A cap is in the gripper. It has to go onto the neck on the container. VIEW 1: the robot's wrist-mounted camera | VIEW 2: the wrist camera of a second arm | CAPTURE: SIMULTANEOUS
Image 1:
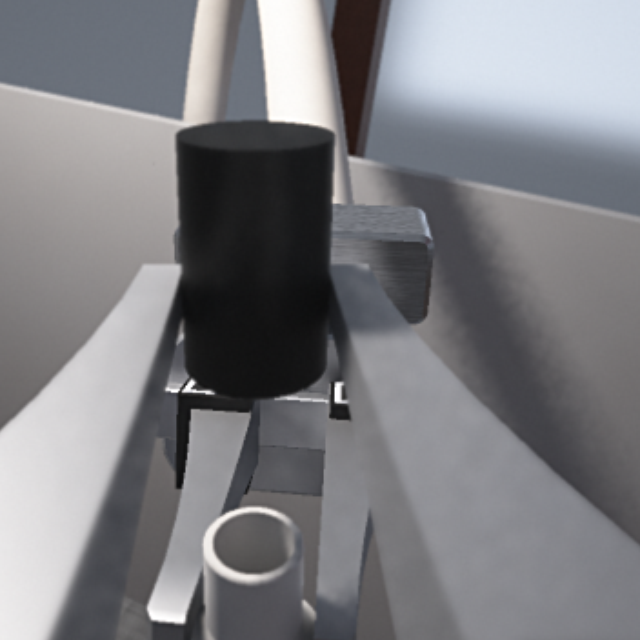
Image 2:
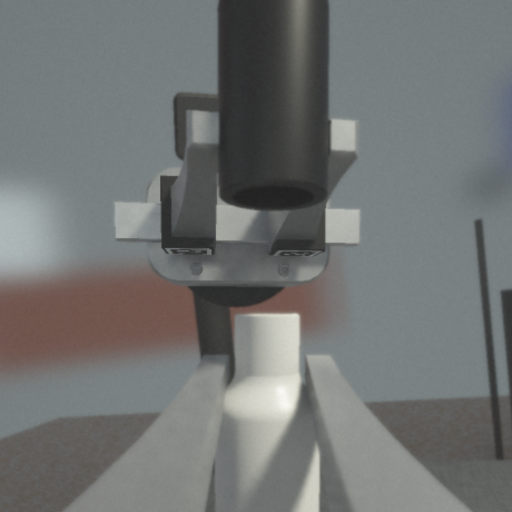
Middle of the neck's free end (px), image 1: (253, 541)
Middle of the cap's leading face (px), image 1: (255, 361)
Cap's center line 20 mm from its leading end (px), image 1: (255, 224)
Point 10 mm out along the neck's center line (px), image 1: (253, 478)
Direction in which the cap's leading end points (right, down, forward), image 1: [0.00, 0.95, 0.32]
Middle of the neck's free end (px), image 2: (267, 314)
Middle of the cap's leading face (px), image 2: (273, 198)
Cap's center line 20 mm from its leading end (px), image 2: (273, 84)
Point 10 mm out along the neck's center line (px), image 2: (267, 266)
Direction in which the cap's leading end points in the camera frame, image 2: [0.00, 1.00, 0.05]
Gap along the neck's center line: 21.1 mm
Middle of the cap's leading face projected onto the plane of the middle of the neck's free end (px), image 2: (273, 315)
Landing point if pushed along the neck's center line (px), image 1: (255, 487)
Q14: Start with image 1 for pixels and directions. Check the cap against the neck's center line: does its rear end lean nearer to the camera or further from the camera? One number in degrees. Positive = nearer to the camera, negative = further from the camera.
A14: 1
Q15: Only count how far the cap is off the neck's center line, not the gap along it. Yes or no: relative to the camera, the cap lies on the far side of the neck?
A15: Yes
